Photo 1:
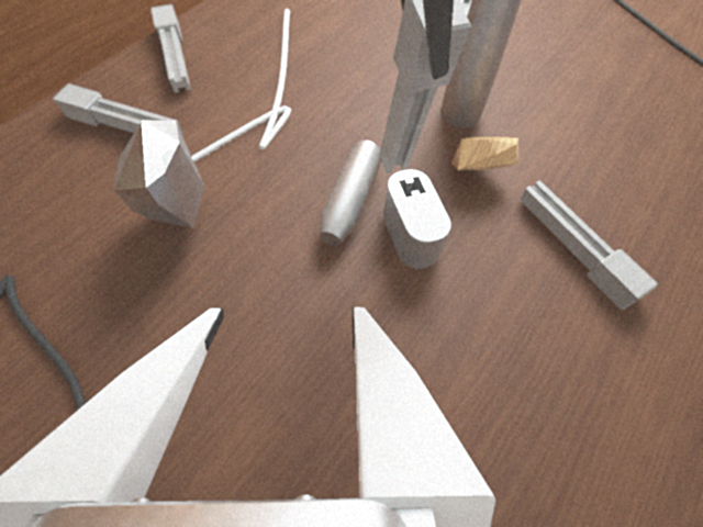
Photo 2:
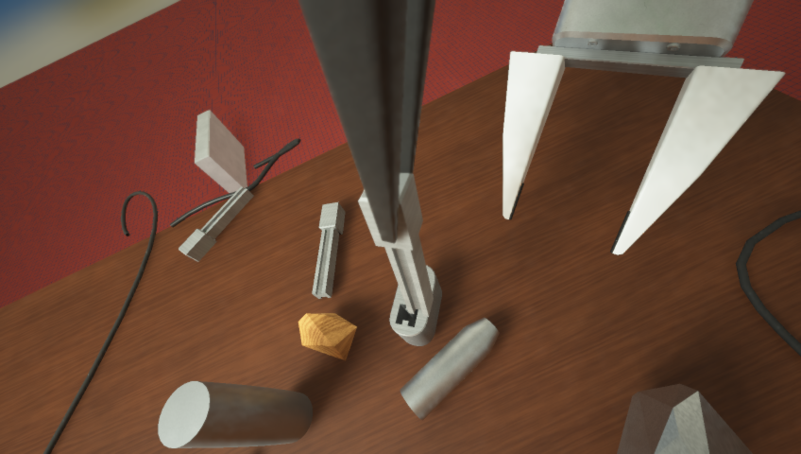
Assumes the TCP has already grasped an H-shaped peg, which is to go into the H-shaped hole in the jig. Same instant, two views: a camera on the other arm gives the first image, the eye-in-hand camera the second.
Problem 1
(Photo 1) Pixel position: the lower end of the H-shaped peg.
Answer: (393, 161)

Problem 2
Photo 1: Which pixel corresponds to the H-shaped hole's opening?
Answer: (412, 186)

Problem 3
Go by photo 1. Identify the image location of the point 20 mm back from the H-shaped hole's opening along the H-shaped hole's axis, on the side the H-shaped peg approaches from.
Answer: (418, 162)

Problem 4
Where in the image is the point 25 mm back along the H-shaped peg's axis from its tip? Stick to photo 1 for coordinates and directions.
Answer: (402, 131)

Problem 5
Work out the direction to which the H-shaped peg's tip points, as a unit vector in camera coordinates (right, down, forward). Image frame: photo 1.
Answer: [-0.07, 0.31, 0.95]

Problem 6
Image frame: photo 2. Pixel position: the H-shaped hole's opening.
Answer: (407, 315)

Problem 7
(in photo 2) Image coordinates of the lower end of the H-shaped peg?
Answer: (421, 305)

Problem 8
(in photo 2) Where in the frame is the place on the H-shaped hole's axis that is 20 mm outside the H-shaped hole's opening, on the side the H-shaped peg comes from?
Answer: (399, 305)

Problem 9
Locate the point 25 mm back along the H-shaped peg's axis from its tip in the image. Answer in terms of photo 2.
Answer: (414, 281)

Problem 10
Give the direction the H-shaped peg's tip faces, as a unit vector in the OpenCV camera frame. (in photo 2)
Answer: [0.19, 0.67, 0.72]

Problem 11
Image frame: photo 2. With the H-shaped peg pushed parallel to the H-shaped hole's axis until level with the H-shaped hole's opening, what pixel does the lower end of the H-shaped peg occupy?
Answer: (429, 318)

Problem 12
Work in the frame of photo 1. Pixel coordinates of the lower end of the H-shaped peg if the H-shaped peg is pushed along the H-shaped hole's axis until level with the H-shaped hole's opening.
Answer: (388, 193)

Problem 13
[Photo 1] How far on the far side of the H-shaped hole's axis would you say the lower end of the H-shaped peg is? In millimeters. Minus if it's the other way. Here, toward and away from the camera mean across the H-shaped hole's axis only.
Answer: -7.8

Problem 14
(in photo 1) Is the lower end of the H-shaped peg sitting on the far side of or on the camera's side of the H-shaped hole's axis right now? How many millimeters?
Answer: 7.8 mm to the camera's side

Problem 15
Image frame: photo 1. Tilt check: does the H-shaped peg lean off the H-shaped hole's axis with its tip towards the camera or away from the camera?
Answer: Away

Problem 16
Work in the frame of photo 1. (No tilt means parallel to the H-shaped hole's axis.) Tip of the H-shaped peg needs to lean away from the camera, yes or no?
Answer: No

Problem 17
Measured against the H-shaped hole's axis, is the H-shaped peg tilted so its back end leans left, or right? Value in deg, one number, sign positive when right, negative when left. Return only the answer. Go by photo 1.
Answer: 5

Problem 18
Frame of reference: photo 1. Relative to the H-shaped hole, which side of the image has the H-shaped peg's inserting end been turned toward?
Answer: Left

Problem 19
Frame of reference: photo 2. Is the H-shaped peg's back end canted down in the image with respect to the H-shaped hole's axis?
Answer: No
